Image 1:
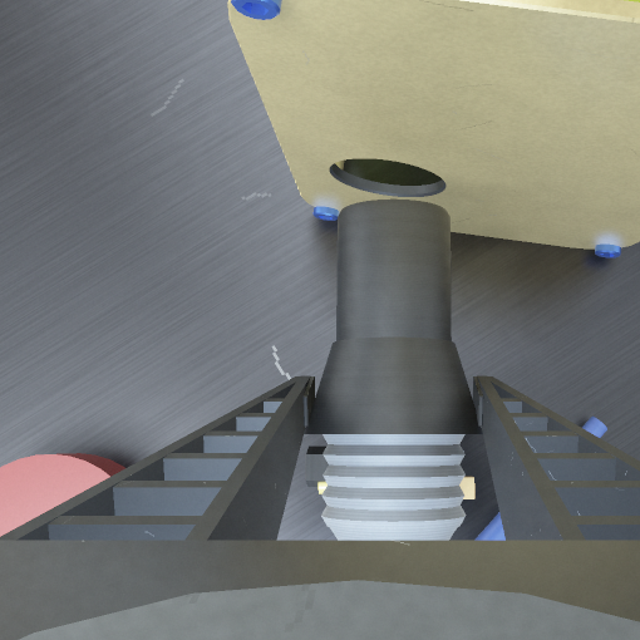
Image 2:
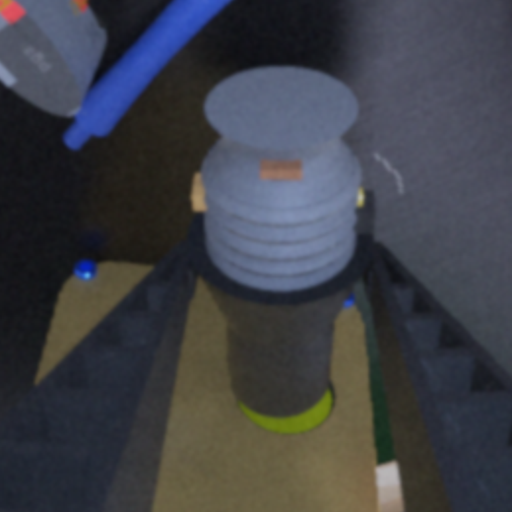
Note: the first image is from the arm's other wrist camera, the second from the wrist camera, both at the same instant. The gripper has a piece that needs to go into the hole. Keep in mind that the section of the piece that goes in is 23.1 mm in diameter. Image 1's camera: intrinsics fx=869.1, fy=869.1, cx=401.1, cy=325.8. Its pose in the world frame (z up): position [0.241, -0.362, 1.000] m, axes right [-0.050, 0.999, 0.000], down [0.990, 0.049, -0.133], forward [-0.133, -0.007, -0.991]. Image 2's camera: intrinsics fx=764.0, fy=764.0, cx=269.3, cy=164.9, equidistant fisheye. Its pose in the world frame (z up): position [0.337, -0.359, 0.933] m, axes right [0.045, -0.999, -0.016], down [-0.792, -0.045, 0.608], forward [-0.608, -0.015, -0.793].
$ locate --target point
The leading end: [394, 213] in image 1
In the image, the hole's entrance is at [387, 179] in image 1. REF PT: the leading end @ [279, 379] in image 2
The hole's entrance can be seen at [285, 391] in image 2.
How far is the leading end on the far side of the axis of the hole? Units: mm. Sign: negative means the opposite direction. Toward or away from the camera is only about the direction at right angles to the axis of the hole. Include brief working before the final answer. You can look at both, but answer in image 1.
Image 1: leading end at [394, 213], hole at [387, 179]
Image 2: leading end at [279, 379], hole at [285, 391]
Let g be the gap along the axis, d the offset away from image 1's camera, and s the offset to the right in image 1
s ≈ 2.3 mm
In image 1 it looks 6.7 mm out along the axis: 0.96 g + 0.29 d = 6.7
In image 2 it looks 2.5 mm out along the axis: 0.59 g + 0.8 d - 0.12 s = 2.5
Solving: g = 7.6 mm, d = -2.2 mm
Final answer: -2.2
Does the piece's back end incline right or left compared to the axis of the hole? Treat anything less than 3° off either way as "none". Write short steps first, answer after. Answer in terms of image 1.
Leading end at [394, 213]
50 mm back along its center line: [393, 460]
If it were straight, that would be at [359, 458]
The difference has a component of 34.2 px right
At about 5.07 px/mm, that's 34.2 / 5.07 = 6.7 mm
Its back end leans asin(6.7 / 50) = 8° that way, so its leading end points left
Final answer: right
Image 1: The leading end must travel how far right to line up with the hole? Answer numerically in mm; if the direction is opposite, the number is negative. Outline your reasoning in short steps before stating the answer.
Leading end at [394, 213], hole at [387, 179]
Gap along the axis ≈ 7.8 mm
Pushed straight in, it lands at [399, 177]
Its miss has a component of 11.1 px right
Scale that way ≈ 4.83 px/mm
Offset = 11.1 / 4.83 = 2.3 mm
Final answer: -2.3
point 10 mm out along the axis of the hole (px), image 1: [381, 225]
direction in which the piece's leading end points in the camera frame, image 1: [0.00, -0.99, 0.13]
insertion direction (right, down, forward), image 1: [0.13, -0.98, 0.13]
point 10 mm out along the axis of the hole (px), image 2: [291, 366]
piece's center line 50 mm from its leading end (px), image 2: [280, 215]
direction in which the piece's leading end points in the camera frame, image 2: [0.00, 0.80, 0.60]
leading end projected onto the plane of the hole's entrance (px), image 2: [275, 398]
